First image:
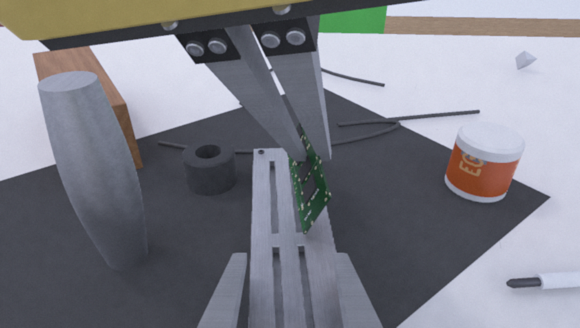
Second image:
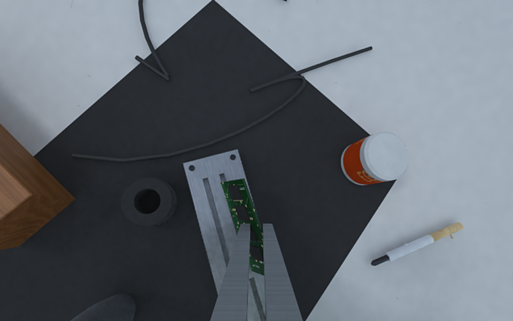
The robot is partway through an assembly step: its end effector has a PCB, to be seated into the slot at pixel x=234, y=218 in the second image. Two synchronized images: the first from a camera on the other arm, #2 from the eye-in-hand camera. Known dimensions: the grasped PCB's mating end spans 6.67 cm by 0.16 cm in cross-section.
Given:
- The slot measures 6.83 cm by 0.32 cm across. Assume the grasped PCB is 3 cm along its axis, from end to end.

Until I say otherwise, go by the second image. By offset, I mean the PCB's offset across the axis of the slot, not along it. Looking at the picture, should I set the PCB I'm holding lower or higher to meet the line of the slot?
higher

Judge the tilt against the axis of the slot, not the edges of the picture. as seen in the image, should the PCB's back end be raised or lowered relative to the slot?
it should be raised.

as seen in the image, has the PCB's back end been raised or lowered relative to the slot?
it's been lowered.

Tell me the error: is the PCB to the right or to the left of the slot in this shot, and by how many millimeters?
To the right, 1.1 millimeters

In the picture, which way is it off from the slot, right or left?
right

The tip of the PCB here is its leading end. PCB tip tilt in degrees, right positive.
-23

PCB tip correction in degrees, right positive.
23

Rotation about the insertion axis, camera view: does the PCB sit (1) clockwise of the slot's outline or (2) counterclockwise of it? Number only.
2

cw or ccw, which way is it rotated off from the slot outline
ccw

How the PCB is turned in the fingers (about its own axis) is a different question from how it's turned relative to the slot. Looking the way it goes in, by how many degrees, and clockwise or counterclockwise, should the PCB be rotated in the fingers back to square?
It should be rotated 23° clockwise back to square.
